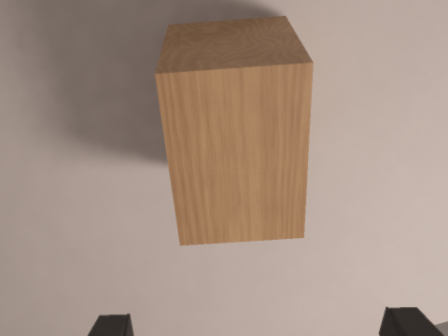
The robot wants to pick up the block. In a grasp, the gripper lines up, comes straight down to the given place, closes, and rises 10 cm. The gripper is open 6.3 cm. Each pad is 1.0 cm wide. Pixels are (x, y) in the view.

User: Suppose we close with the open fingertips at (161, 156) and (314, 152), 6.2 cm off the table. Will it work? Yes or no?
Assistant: Yes
